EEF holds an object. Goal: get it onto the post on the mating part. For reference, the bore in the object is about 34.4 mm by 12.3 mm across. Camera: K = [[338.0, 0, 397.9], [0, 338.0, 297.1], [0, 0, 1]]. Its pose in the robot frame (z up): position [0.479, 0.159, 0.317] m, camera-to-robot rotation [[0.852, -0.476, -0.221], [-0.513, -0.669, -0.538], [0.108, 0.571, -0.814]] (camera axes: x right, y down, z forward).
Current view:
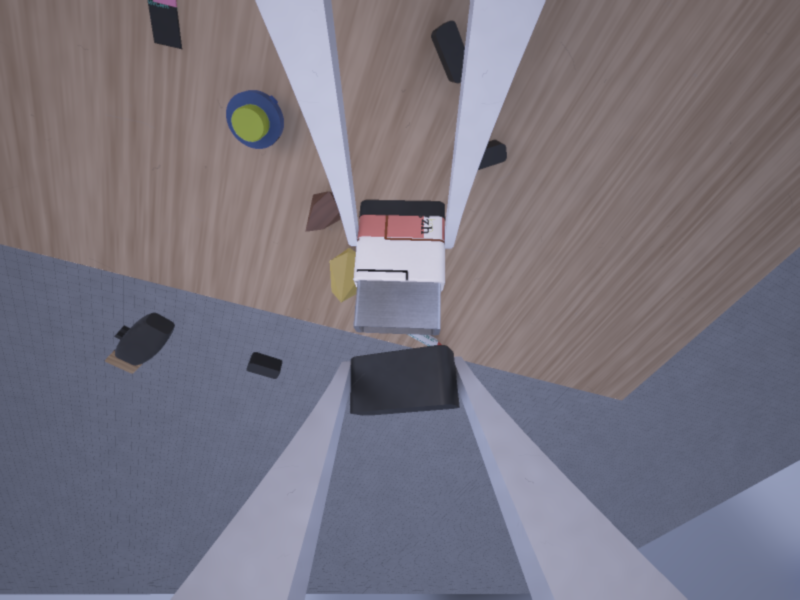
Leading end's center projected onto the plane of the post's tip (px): (402, 331)

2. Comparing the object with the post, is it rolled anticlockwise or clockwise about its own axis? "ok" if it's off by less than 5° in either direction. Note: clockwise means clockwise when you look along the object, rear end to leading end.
Anticlockwise

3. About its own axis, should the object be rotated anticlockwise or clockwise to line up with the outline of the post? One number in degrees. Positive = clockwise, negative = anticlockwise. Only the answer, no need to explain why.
19

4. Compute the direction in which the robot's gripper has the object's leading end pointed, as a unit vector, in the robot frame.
[0.31, 0.41, -0.86]

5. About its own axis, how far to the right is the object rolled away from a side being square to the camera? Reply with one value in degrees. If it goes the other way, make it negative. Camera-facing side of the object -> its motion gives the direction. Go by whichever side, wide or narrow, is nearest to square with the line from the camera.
-19
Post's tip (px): (397, 330)

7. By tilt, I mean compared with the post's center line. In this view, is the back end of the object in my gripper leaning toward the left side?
No

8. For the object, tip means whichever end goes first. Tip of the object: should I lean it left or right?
Right.
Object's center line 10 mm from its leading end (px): (402, 382)

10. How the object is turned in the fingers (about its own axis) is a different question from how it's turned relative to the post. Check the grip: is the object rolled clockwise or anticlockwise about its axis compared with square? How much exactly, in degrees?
20° anticlockwise
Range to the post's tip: 13.0 cm
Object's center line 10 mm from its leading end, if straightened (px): (400, 383)
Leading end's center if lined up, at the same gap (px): (395, 355)
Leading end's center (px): (401, 355)

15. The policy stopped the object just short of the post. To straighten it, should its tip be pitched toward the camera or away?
Its tip should be pitched toward the camera.
